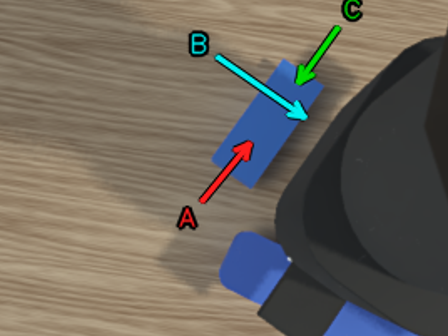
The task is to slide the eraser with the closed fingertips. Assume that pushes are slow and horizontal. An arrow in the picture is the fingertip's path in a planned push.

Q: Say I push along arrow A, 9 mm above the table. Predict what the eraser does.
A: It slides along with almost no turn.
